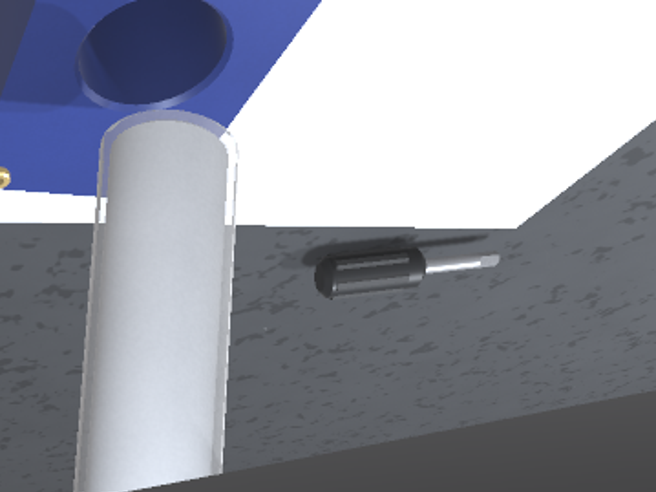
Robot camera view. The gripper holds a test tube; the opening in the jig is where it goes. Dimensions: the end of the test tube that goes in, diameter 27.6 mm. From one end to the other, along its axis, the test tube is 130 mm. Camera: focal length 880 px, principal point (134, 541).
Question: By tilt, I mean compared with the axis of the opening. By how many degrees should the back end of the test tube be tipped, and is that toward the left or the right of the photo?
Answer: 14°, toward the right.

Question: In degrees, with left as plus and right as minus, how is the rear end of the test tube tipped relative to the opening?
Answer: +14°

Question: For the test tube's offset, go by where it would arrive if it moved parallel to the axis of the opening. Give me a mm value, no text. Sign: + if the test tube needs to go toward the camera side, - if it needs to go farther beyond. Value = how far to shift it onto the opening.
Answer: 4

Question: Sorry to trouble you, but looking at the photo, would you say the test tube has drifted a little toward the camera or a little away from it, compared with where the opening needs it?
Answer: away

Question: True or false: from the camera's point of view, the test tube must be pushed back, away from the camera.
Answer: False
